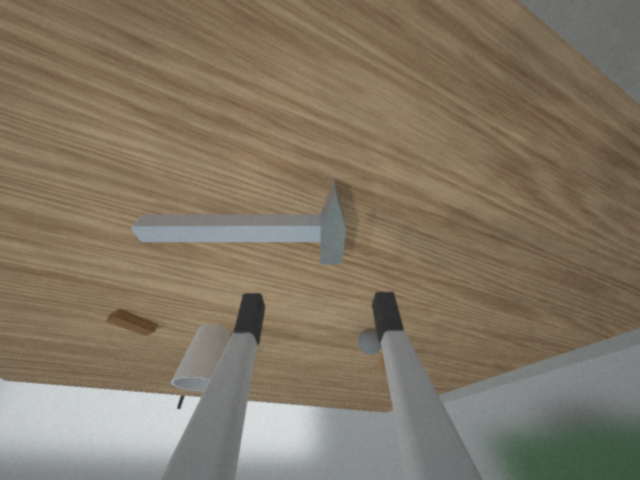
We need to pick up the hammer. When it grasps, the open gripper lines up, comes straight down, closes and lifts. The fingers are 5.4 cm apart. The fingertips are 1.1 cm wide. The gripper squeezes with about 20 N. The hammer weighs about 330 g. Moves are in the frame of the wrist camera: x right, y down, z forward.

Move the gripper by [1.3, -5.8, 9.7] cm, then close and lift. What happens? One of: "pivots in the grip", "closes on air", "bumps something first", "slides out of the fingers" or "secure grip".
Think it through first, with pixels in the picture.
Open fingertips: [303, 208] and [363, 207]
Their height above the table: 1.2 cm
Way in: clear.
The fingers overlap it by 1.1 cm from their tips.
Width at the pads: 1.6 cm
Once gripped, the pads press on it about 15° from head-on.
Weight: about 330 g
Center of mass: [320, 232], 3.2 cm horizontally from the middle of where it's gripped
The pads can hold that.
Answer: secure grip

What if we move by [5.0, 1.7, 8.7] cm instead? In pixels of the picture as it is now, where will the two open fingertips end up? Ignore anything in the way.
[346, 294] and [409, 294]

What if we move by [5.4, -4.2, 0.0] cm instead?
[372, 214] and [481, 213]

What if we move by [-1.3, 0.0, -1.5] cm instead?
[225, 308] and [350, 306]

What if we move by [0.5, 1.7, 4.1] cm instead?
[285, 310] and [366, 309]
